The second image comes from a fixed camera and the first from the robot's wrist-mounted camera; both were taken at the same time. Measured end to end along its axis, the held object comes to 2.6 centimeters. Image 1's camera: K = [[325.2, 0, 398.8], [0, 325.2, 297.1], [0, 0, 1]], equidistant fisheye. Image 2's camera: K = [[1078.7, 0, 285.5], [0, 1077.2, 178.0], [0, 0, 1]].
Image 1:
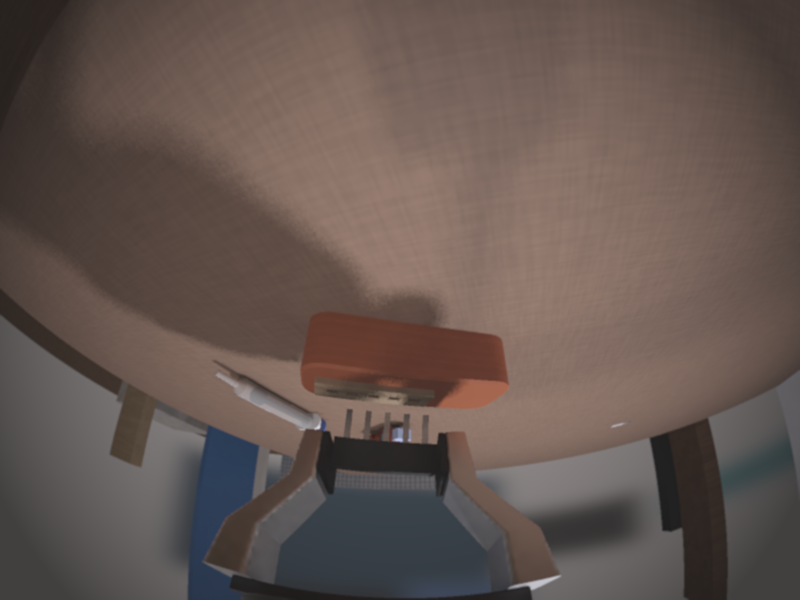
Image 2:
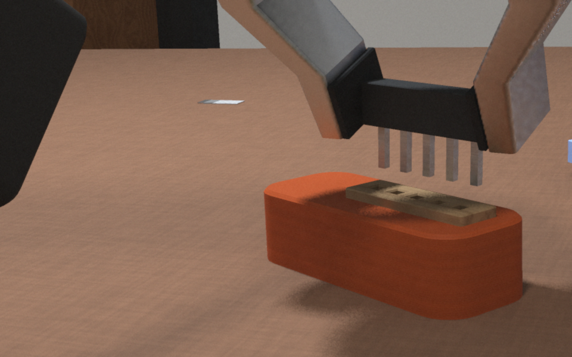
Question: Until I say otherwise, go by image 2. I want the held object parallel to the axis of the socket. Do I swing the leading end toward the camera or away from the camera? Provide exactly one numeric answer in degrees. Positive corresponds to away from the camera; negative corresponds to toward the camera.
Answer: -1
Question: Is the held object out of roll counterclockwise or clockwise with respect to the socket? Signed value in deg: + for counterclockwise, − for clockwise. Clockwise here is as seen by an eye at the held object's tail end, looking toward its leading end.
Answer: +10
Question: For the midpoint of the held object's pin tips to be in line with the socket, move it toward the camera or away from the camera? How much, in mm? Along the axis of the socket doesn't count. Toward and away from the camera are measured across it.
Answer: toward, 14.7 mm
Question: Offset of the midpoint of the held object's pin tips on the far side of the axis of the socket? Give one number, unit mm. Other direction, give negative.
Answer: +14.7
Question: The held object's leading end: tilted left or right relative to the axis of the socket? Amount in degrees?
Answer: left, 2°
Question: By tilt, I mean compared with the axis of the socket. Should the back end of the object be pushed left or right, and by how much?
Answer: Left, 2°
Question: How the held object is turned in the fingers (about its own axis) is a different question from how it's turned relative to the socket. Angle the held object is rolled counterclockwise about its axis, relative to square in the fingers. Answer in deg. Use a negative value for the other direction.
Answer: -5
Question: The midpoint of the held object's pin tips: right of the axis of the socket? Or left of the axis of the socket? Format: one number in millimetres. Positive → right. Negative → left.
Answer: +3.2
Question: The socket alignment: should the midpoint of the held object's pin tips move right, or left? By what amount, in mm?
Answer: left, 3.2 mm
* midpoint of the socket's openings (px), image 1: [373, 397]
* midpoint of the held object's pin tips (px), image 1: [387, 413]
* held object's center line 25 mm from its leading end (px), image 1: [383, 471]
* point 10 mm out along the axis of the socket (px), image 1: [371, 422]
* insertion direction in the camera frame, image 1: [0.02, -0.80, 0.60]
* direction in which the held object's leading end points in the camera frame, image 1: [0.06, -0.80, 0.60]
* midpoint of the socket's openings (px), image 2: [417, 196]
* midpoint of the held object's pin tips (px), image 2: [428, 175]
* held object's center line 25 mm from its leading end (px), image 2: [429, 88]
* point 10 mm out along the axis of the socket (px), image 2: [416, 160]
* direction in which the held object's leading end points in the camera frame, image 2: [0.02, 0.97, 0.25]
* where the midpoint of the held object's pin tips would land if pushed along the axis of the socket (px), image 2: [428, 183]
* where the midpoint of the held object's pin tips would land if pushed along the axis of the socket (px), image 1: [388, 408]
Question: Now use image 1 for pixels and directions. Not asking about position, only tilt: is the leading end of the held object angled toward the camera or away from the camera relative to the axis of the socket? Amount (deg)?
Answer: 0°
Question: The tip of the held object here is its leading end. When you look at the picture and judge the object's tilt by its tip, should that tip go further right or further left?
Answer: The tip should go further left.
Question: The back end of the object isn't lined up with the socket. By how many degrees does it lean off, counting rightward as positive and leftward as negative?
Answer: -2°
